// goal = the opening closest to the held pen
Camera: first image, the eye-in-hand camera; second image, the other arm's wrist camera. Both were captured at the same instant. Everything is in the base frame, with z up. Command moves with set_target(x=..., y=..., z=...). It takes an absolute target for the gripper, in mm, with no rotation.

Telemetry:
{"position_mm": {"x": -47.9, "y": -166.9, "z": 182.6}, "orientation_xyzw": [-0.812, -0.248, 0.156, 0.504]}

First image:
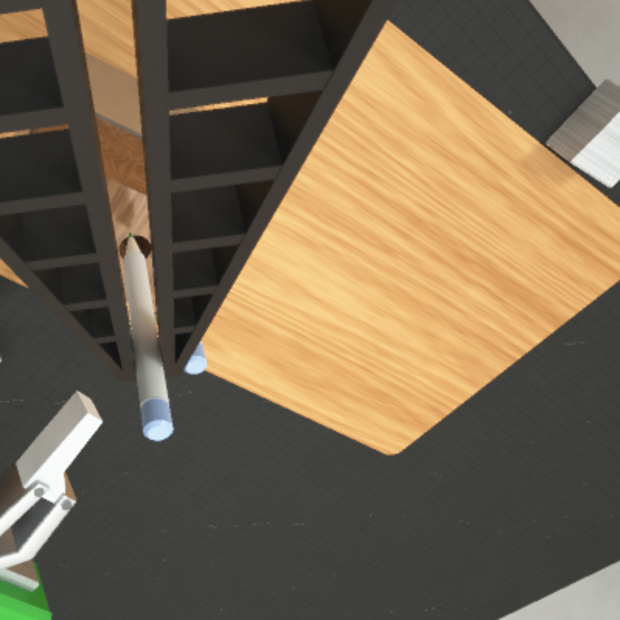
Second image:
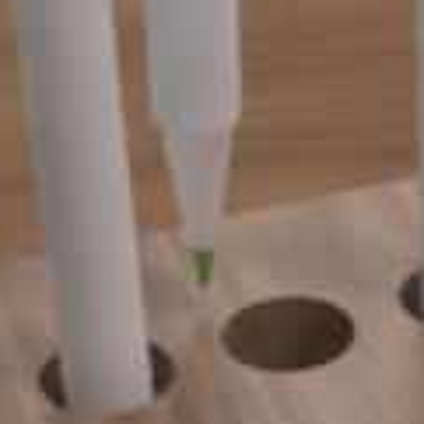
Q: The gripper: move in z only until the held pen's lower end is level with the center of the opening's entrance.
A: set_target(x=-47.9, y=-166.9, z=180.2)
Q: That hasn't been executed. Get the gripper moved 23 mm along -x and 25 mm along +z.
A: set_target(x=-70.9, y=-166.9, z=207.6)
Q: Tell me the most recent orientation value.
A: [-0.812, -0.248, 0.156, 0.504]
